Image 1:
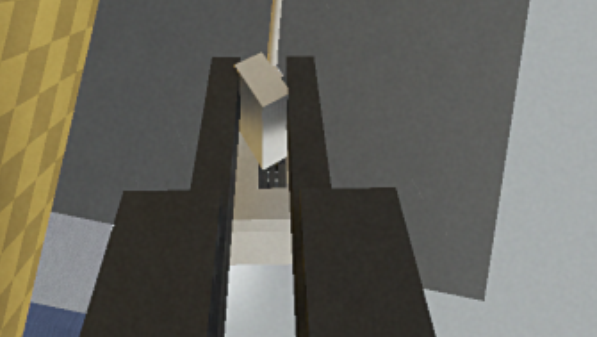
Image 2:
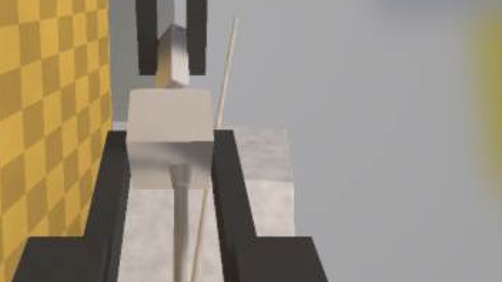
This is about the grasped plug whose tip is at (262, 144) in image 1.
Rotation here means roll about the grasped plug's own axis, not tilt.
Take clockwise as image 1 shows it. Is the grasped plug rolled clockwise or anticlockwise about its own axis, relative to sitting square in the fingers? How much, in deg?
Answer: anticlockwise, 30°
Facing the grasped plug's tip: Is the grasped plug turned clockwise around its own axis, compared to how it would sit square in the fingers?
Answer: yes
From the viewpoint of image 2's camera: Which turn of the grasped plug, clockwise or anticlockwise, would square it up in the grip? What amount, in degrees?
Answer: anticlockwise, 30°
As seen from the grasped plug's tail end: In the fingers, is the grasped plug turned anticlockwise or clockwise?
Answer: anticlockwise
